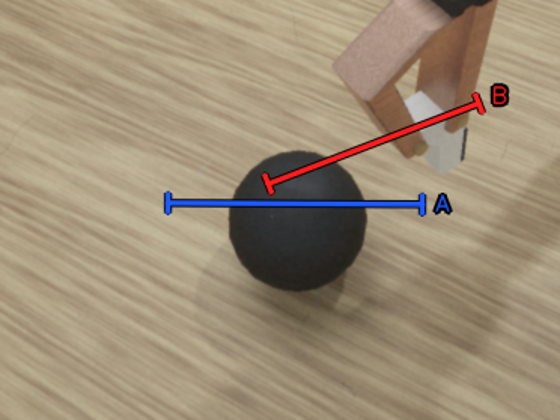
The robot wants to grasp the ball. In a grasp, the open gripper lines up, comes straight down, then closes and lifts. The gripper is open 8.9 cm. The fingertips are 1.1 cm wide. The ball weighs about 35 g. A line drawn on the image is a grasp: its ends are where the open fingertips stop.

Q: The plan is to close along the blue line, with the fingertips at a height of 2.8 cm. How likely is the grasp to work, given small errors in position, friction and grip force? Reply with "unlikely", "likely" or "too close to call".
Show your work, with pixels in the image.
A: Open fingertips: [168, 202] and [422, 204]
Way in: clear.
The fingers overlap it by 2.0 cm from their tips.
Width at the pads: 4.6 cm
Once gripped, the pads press on it about 10° from head-on.
Weight: about 35 g
Center of mass: [298, 220], 0.4 cm horizontally from the middle of where it's gripped
The pads can hold that.
Answer: likely
